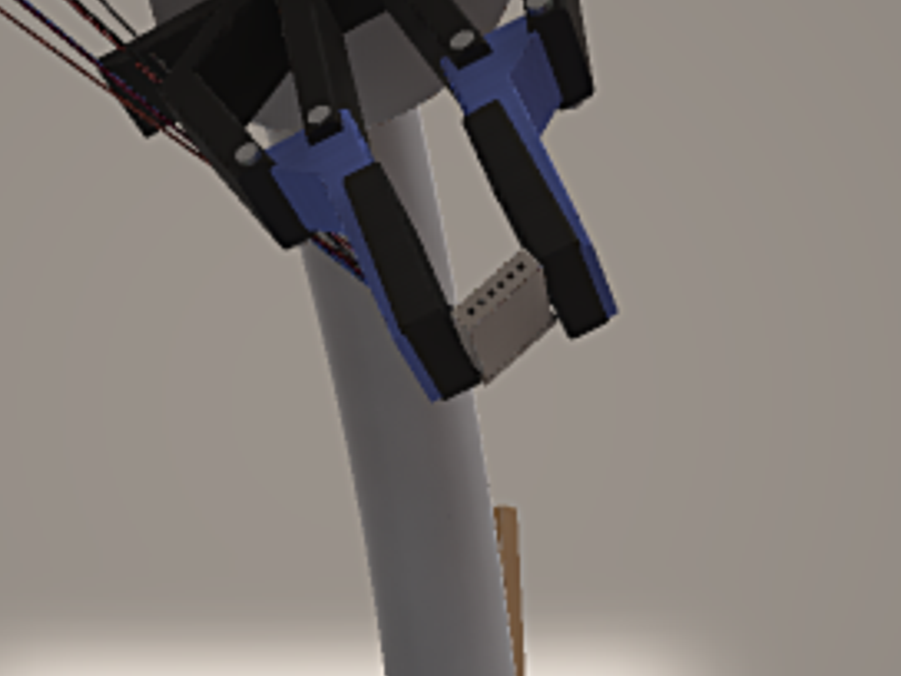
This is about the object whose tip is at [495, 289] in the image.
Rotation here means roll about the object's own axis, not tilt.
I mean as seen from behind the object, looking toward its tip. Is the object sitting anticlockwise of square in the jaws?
no

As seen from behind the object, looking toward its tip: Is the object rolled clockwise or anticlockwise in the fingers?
clockwise

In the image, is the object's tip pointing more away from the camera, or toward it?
toward

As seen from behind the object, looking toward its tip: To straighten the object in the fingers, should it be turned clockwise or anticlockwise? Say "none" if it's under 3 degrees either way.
anticlockwise
